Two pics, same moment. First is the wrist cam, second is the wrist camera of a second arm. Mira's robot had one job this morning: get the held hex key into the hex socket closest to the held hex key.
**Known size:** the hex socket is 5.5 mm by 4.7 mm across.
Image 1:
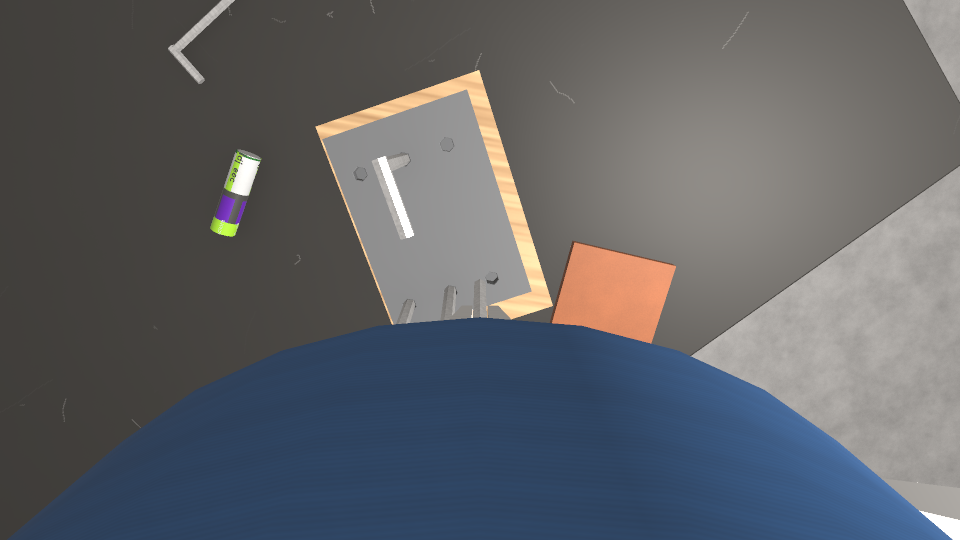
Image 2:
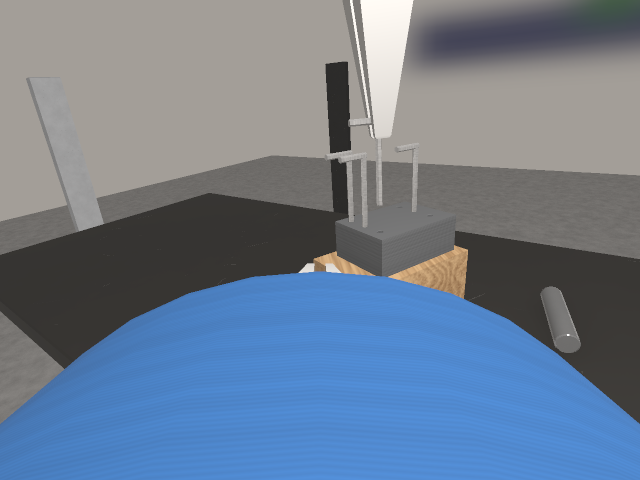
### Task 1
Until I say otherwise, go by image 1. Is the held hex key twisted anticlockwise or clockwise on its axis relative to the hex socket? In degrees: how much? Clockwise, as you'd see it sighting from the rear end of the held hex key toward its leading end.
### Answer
18° clockwise
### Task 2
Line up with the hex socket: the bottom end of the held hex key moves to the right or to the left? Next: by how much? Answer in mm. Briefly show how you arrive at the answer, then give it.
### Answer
Leading end at (479, 284), hex socket at (491, 278)
Gap along the axis ≈ 19.2 mm
Pushed straight in, it lands at (478, 272)
Its miss has a component of 12.9 px to the left
Scale that way ≈ 2.5 px/mm
Offset = 12.9 / 2.5 = 5.2 mm
Answer: 5.2 mm right
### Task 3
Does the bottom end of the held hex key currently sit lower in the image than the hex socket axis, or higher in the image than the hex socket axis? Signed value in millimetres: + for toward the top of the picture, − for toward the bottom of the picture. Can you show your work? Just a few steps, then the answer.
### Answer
Leading end at (479, 284), hex socket at (491, 278)
Gap along the axis ≈ 19.2 mm
Pushed straight in, it lands at (478, 272)
Its miss has a component of 5.8 px toward the top of the picture
Scale that way ≈ 2.43 px/mm
Offset = 5.8 / 2.43 = 2.4 mm
Answer: 2.4
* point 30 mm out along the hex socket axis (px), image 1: (495, 299)
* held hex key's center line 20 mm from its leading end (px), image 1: (479, 300)
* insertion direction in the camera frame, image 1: [-0.02, -0.23, 0.97]
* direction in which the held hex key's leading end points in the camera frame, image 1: [0.00, -0.23, 0.97]
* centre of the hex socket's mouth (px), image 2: (379, 231)
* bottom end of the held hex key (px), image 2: (379, 205)
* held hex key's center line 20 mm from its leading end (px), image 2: (379, 178)
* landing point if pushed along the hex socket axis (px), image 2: (379, 229)
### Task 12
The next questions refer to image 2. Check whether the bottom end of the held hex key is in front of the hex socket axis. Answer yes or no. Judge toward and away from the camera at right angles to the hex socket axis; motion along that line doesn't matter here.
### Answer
no
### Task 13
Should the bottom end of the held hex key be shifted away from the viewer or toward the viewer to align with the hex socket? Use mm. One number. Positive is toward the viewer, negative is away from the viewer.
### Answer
5.7
